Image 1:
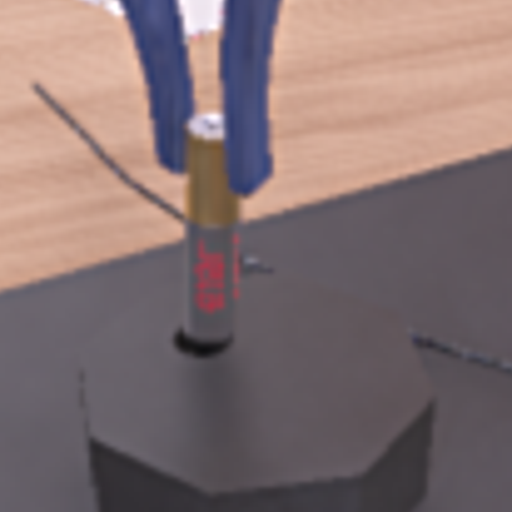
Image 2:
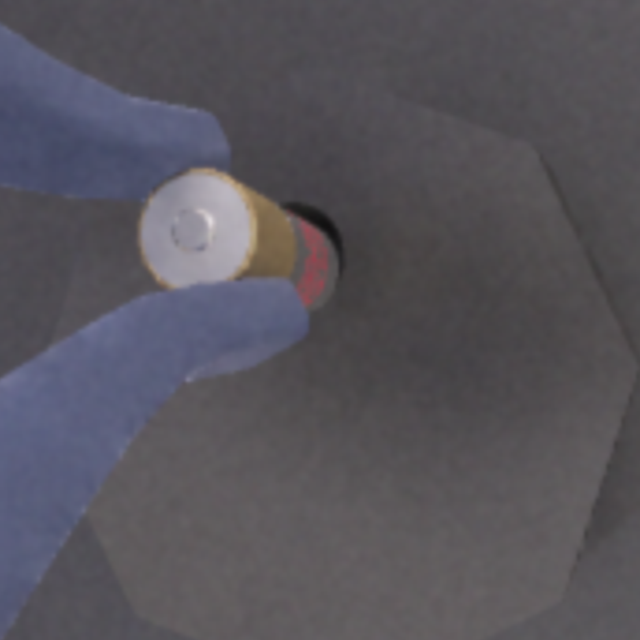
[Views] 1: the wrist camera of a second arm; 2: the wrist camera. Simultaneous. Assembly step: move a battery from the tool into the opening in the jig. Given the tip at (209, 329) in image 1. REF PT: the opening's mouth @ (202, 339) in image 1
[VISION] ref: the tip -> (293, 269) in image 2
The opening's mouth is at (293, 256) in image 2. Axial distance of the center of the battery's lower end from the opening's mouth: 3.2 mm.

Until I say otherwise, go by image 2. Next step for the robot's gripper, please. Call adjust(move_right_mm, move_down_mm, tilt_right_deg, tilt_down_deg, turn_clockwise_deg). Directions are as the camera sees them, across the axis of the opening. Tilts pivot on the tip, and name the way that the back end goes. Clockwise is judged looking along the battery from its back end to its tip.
adjust(-0.9, -1.5, -4, 2, 0)
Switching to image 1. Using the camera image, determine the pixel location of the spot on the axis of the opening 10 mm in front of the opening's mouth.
(201, 298)
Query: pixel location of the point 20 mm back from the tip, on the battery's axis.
(211, 241)
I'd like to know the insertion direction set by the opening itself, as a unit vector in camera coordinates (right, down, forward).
[0.01, 0.75, 0.66]
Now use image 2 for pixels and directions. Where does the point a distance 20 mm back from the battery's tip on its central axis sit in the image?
(255, 254)
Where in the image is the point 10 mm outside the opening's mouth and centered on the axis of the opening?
(269, 252)
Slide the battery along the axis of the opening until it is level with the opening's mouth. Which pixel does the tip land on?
(300, 270)
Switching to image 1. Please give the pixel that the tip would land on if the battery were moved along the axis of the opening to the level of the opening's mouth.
(209, 341)
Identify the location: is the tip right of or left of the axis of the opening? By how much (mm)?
1 mm right
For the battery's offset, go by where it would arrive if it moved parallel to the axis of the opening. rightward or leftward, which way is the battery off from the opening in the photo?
rightward
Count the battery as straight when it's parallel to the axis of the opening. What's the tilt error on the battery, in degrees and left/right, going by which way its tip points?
3° left
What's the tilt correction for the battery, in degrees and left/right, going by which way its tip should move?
3° right
